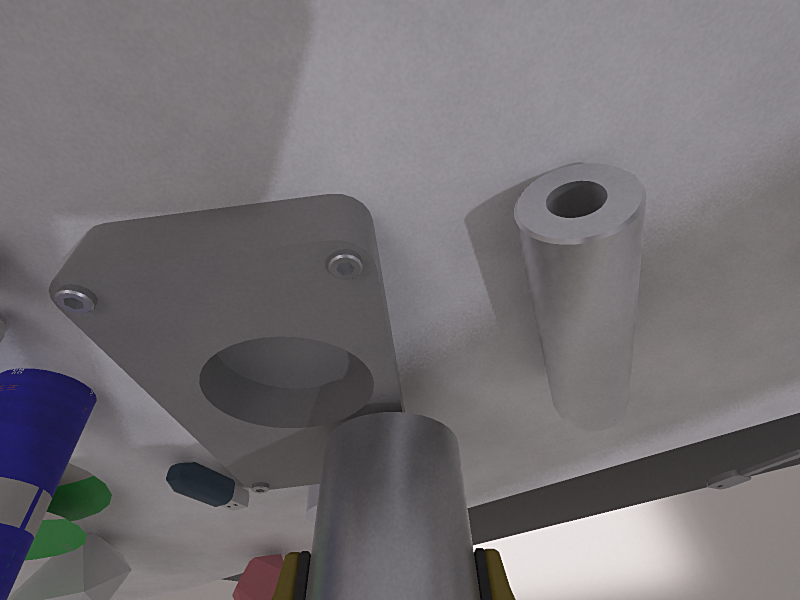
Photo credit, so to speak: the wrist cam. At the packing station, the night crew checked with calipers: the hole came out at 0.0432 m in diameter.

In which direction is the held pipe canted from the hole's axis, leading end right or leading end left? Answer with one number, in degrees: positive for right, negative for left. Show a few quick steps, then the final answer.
Leading end at [391, 450]
30 mm back along its center line: [392, 564]
If it were straight, that would be at [400, 567]
The difference has a component of 9.0 px left
At about 4.03 px/mm, that's 9.0 / 4.03 = 2.2 mm
Its tail end leans asin(2.2 / 30) = 4° that way, so its leading end points right
Answer: 4
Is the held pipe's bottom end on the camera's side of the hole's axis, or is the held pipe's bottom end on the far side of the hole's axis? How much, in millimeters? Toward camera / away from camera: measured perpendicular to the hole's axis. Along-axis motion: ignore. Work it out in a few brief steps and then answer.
Leading end at [391, 450], hole at [290, 389]
Gap along the axis ≈ 6.1 mm
Pushed straight in, it lands at [390, 430]
Its miss has a component of 44.3 px away from the camera
Scale that way ≈ 1.74 px/mm
Offset = 44.3 / 1.74 = 25.5 mm
Answer: 25.5 mm to the far side
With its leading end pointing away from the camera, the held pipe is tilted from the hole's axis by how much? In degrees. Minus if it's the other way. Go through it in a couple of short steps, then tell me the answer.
If it were straight, the held pipe would be seen about 67° from end-on
It's seen about 61° from end-on
Its tail end leans 67 - 61 = 6° towards the camera, so its leading end points away from the camera
Answer: 6
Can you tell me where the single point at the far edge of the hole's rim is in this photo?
[296, 428]
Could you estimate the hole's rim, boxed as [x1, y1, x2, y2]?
[199, 336, 374, 427]
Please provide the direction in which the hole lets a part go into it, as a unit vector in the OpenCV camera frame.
[-0.08, -0.72, 0.69]
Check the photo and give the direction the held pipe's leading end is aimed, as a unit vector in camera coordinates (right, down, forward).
[-0.02, -0.66, 0.75]
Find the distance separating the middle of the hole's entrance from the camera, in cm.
11.1 cm
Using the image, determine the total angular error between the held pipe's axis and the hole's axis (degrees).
7
